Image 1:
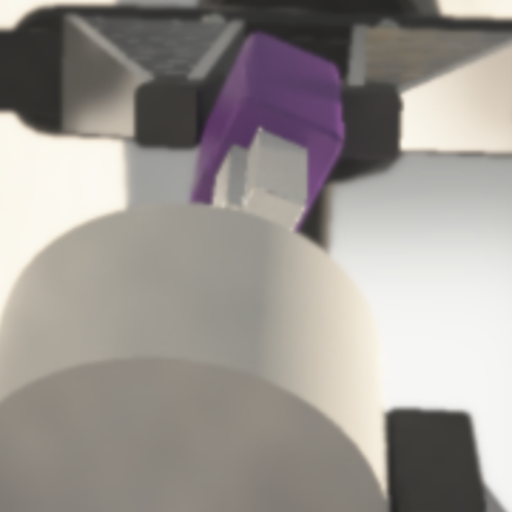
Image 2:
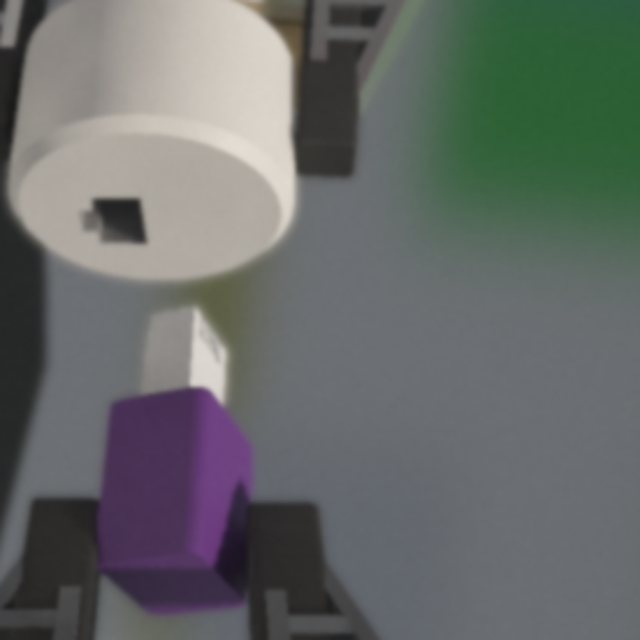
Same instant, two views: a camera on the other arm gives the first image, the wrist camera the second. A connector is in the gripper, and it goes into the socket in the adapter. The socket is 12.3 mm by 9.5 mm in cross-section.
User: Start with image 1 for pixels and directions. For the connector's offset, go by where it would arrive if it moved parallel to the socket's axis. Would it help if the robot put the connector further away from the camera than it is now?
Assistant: Yes

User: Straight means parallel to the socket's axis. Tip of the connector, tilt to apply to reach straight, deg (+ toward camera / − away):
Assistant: -7°

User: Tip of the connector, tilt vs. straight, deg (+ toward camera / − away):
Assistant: 7°

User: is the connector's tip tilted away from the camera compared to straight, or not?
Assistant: no

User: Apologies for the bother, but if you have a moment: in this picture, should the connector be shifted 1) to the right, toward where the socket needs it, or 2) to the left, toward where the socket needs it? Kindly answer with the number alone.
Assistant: 2

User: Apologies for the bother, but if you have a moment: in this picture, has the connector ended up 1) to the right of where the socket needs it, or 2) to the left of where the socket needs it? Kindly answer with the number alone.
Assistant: 1

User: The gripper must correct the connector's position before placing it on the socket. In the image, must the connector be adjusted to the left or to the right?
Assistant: To the left
